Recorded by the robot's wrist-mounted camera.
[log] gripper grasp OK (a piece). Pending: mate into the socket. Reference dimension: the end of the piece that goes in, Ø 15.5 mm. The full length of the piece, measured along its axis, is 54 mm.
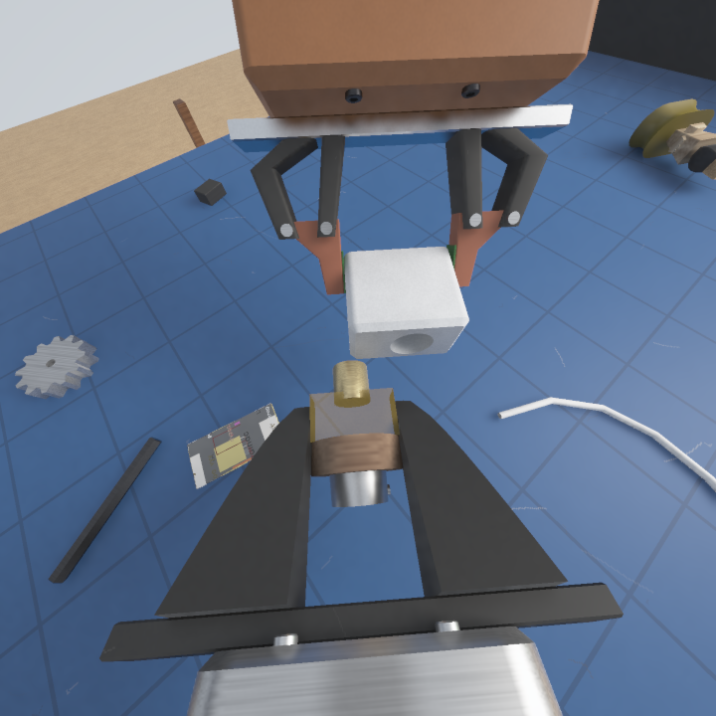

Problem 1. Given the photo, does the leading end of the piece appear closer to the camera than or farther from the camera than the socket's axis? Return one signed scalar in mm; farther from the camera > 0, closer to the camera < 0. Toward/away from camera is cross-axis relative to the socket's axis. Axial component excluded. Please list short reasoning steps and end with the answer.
Leading end at [349, 367], socket at [411, 344]
Gap along the axis ≈ 2.4 mm
Pushed straight in, it lands at [349, 362]
Its miss has a component of 10.3 px farther from the camera
Scale that way ≈ 0.99 px/mm
Offset = 10.3 / 0.99 = 10.4 mm
Answer: 10.4
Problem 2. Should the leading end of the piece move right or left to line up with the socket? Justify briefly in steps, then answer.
Leading end at [349, 367], socket at [411, 344]
Gap along the axis ≈ 2.4 mm
Pushed straight in, it lands at [349, 362]
Its miss has a component of 63.7 px left
Scale that way ≈ 2.32 px/mm
Offset = 63.7 / 2.32 = 27.5 mm
Answer: right
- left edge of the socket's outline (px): [390, 347]
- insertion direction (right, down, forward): [-0.07, -0.90, 0.43]
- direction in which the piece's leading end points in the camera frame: [-0.08, -0.90, 0.43]
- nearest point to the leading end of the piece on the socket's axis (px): [412, 349]
